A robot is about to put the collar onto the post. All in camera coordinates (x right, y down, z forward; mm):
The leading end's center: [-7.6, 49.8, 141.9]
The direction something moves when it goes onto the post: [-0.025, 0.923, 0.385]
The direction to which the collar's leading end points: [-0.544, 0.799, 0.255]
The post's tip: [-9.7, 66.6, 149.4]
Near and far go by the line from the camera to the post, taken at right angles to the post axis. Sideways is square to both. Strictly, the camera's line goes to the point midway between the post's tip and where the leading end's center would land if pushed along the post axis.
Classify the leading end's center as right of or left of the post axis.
right

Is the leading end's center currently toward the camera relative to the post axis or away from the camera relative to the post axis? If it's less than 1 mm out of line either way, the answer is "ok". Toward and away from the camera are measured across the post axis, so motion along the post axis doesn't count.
ok

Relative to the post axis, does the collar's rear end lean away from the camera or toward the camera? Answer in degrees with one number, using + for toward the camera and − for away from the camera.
-3

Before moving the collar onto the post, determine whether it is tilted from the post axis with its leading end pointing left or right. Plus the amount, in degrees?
left, 32 deg
